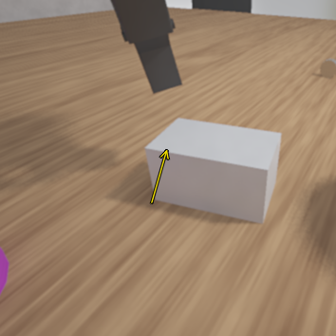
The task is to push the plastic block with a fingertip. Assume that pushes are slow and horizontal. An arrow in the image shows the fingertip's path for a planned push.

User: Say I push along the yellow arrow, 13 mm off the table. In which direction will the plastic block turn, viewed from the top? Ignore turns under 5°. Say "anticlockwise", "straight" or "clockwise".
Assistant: clockwise
